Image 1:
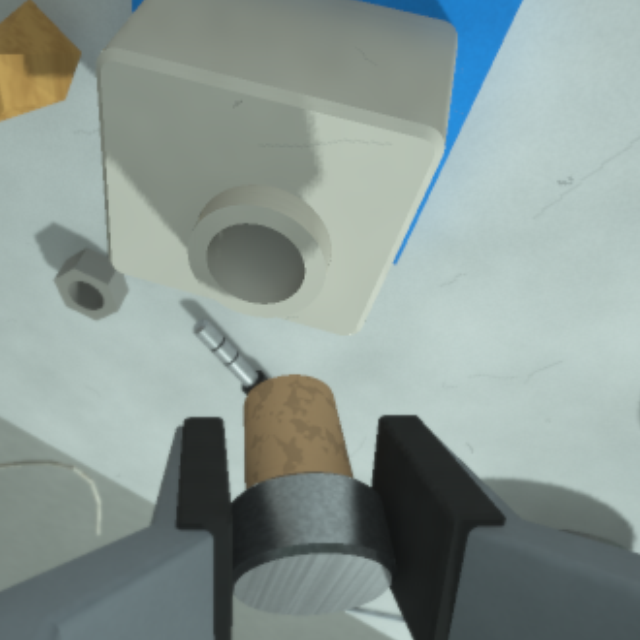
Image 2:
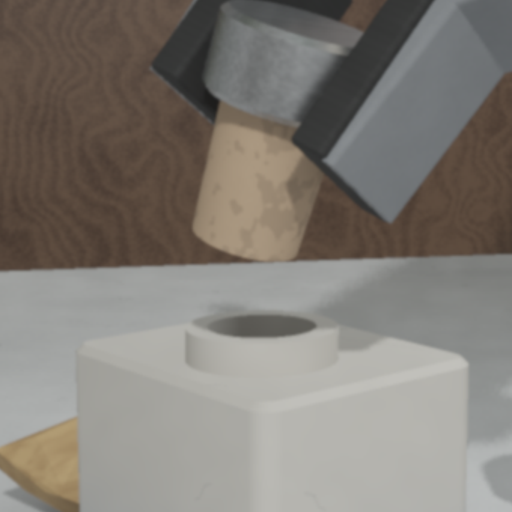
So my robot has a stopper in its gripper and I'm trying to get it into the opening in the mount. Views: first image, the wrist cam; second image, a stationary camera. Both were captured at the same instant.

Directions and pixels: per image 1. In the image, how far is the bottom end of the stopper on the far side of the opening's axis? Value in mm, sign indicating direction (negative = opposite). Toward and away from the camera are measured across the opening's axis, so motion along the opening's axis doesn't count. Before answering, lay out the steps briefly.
Image 1: leading end at (288, 404), opening at (254, 266)
Image 2: leading end at (245, 239), opening at (262, 325)
Let g be the gap along the axis, d the offset away from image 1's camera, and s the offset to the right in image 1
s ≈ 13.1 mm
In image 1 it looks 20.4 mm out along the axis: 0.68 g + 0.73 d - 0.07 s = 20.4
In image 2 it looks 12.9 mm out along the axis: 0.98 g - 0.13 d - 0.17 s = 12.9
Solving: g = 17.2 mm, d = 13.2 mm
So: 13.2
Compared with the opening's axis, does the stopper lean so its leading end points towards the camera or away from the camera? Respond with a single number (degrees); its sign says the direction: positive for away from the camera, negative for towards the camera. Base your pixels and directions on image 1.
7
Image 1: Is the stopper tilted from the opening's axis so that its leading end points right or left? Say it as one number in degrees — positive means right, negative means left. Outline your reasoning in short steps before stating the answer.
Leading end at (288, 404)
30 mm back along its center line: (308, 563)
If it were straight, that would be at (246, 561)
The difference has a component of 58.3 px right
At about 6.8 px/mm, that's 58.3 / 6.8 = 8.6 mm
Its tail end leans asin(8.6 / 30) = 17° that way, so its leading end points left
So: -17
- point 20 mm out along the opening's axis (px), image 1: (224, 349)
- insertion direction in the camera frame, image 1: [0.29, -0.79, 0.54]
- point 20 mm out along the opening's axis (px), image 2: (261, 205)
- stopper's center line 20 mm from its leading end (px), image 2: (279, 113)
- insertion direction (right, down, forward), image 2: [-0.01, 0.99, 0.15]
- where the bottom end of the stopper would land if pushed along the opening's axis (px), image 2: (245, 352)
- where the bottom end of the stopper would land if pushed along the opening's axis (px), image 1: (307, 334)
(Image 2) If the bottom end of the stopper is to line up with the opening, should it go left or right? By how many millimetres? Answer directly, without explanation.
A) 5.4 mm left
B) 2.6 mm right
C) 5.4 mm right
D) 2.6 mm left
B
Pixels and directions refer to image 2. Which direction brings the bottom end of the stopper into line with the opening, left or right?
right
